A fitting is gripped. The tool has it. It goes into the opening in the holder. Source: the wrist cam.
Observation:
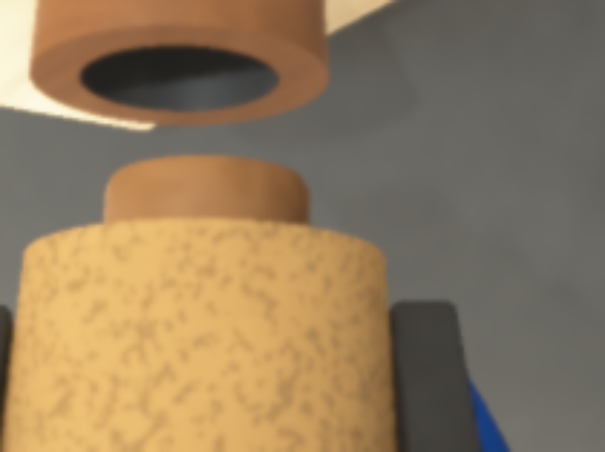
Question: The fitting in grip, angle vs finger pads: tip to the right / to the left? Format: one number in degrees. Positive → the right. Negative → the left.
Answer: 1
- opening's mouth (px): (179, 80)
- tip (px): (208, 182)
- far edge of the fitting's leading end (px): (206, 206)
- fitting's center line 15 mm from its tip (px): (203, 323)
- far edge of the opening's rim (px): (179, 111)
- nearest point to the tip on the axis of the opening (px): (175, 178)
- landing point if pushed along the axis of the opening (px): (210, 85)
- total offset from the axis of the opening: 4.2 mm
